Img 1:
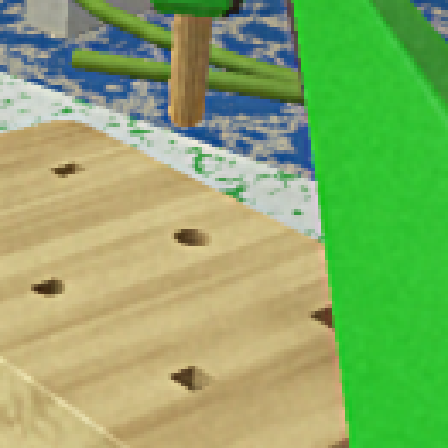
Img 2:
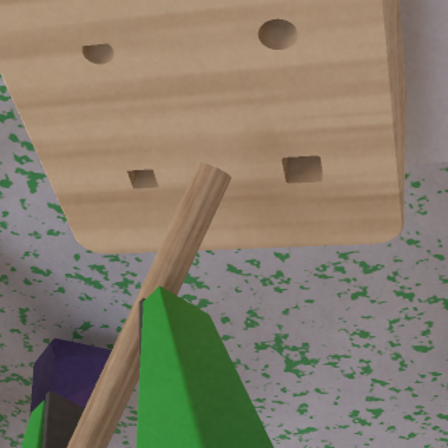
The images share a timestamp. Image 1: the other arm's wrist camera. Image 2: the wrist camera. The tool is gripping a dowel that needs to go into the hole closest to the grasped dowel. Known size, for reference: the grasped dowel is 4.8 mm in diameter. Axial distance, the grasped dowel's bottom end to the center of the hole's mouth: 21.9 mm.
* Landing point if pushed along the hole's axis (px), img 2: [231, 57]
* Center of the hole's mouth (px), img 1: [192, 237]
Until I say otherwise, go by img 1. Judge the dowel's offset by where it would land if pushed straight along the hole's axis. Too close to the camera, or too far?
Too close.
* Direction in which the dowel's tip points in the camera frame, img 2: [0.42, -0.91, 0.04]
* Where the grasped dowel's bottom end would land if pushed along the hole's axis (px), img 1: [171, 259]
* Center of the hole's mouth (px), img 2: [278, 34]
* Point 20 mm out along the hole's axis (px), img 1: [206, 106]
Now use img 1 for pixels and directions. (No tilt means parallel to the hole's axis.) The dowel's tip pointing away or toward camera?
away
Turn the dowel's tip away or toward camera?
toward
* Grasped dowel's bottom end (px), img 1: [186, 112]
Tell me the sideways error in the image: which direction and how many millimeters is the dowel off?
Left, 3 mm
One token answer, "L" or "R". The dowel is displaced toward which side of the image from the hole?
L
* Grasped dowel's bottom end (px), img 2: [215, 170]
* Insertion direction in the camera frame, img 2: [0.15, -0.82, 0.55]
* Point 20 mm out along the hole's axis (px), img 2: [266, 139]
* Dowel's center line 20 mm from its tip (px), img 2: [151, 307]
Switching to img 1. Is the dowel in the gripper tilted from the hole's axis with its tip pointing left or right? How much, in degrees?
0.5° right
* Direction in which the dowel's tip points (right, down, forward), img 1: [0.03, 0.52, 0.85]
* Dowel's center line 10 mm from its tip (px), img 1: [189, 67]
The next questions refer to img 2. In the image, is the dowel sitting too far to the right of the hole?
No
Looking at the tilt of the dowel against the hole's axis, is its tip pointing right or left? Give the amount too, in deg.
17.2° right
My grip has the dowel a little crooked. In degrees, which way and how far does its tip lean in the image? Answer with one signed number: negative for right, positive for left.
-17.2°
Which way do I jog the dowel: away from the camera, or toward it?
toward
